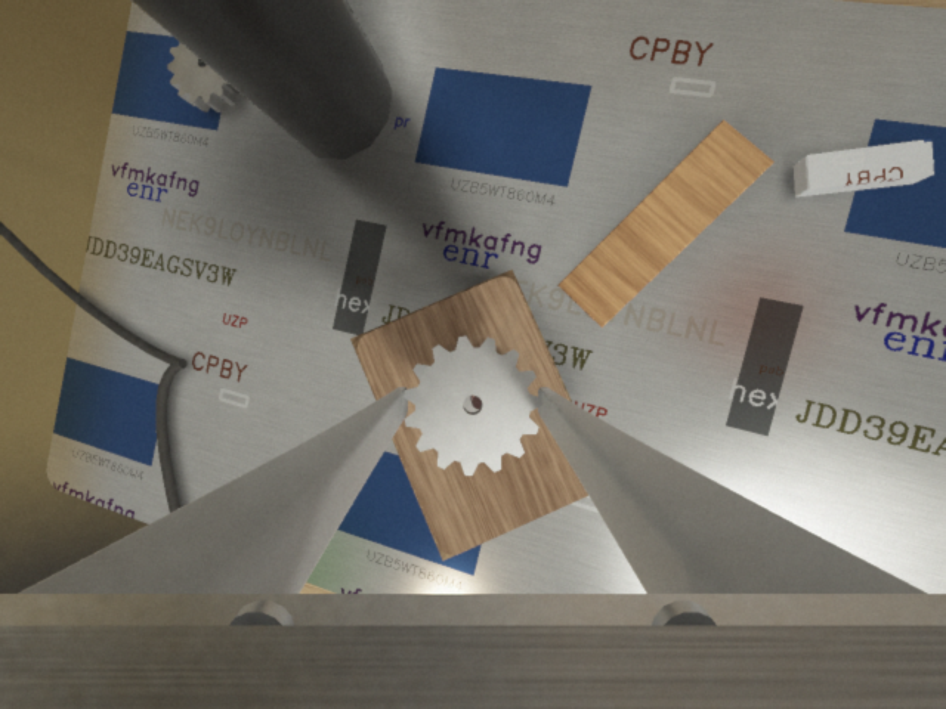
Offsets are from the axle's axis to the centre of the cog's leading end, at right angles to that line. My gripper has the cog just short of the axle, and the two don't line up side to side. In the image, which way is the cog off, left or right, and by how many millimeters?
Left, 2.7 mm
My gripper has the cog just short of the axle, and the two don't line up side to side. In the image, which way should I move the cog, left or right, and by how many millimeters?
Right, 2.7 mm
